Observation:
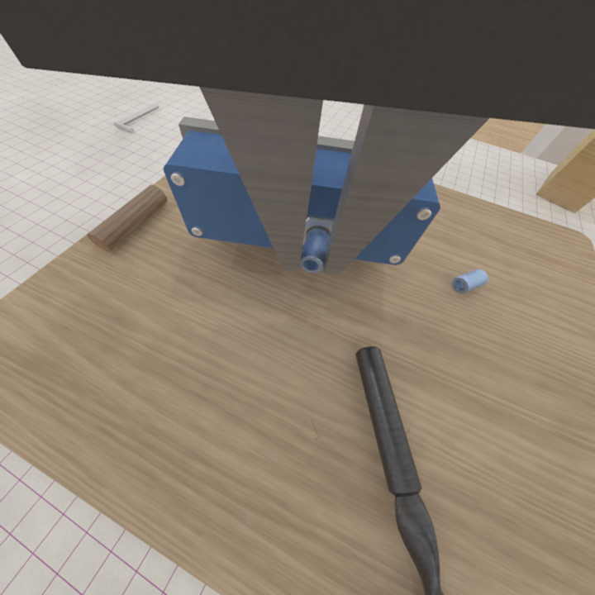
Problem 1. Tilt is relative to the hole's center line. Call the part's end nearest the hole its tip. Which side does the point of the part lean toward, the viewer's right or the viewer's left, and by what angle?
The viewer's right, 7°
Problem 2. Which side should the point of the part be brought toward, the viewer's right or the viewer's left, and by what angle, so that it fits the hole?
The viewer's left, 7°
